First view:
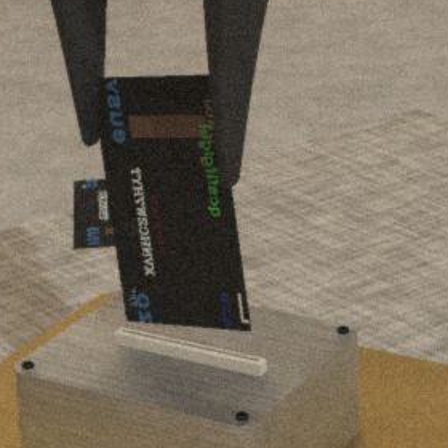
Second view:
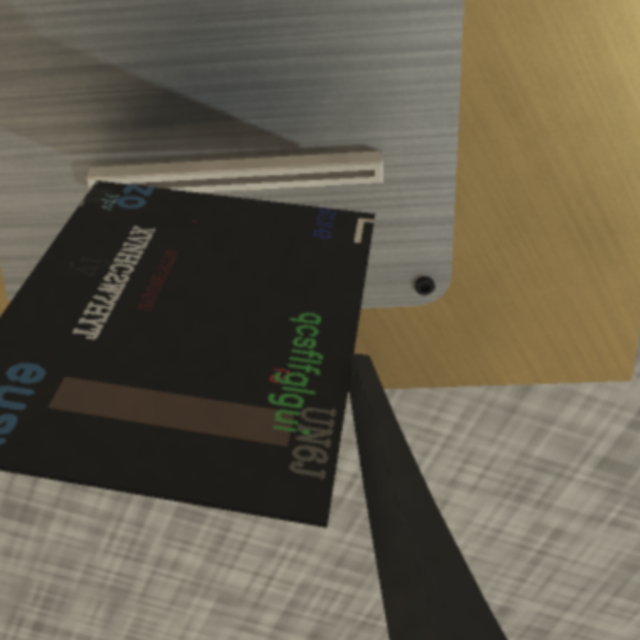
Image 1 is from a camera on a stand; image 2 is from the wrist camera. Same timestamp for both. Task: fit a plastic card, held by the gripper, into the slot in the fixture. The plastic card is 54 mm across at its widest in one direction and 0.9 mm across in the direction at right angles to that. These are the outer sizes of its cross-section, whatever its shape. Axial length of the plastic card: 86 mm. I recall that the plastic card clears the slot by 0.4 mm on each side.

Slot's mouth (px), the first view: (188, 344)
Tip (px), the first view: (187, 326)
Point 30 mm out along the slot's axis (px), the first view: (183, 263)
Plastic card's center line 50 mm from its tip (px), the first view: (166, 181)
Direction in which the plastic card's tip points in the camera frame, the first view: [0.14, 0.98, 0.13]
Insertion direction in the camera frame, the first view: [0.06, 0.95, 0.30]
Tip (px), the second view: (232, 198)
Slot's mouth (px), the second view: (233, 181)
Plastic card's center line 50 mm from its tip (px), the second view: (173, 335)
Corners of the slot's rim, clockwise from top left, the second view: (99, 184), (371, 169), (371, 177), (100, 191)
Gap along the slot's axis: 7 mm
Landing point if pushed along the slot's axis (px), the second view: (233, 180)
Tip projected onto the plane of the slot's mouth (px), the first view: (188, 344)
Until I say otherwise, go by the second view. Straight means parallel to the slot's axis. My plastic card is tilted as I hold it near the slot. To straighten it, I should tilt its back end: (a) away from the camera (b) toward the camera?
a
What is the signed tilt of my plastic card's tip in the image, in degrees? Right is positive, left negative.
10°
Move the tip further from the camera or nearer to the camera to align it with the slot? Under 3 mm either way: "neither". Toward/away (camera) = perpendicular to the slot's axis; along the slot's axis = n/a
neither
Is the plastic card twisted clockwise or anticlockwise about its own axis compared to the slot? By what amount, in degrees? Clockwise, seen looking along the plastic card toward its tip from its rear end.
Clockwise, 6°
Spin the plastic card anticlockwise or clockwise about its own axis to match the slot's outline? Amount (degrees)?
Anticlockwise, 6°
